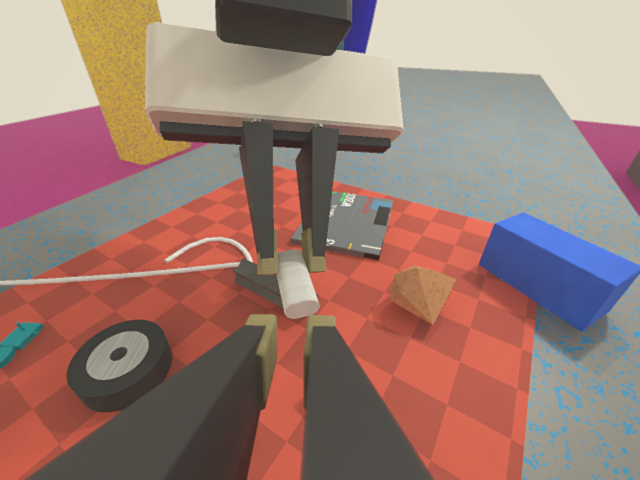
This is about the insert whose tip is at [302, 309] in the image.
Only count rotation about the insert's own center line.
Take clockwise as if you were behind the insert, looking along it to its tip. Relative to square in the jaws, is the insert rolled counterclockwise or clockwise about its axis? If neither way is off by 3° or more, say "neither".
clockwise

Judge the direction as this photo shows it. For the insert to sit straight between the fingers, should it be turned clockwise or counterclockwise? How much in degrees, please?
clockwise, 12°
